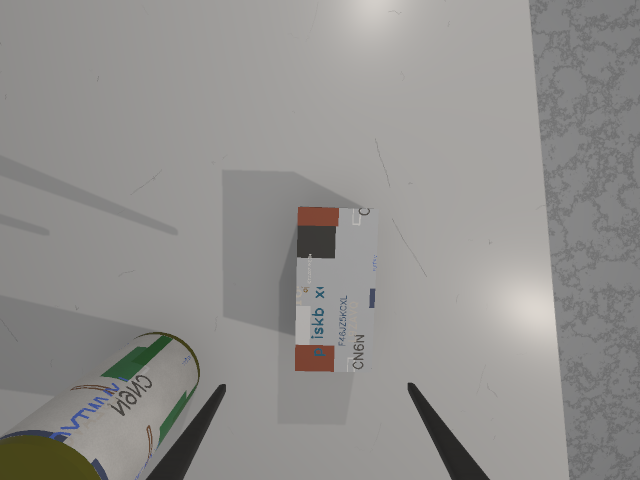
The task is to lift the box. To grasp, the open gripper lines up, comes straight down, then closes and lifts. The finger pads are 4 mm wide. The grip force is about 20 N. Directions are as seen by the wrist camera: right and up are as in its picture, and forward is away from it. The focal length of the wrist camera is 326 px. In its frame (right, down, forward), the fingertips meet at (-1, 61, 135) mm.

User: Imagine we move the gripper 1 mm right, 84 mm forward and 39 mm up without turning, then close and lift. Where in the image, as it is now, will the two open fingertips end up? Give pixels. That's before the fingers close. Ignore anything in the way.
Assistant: (263, 272) and (374, 272)

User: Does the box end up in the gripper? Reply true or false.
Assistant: true
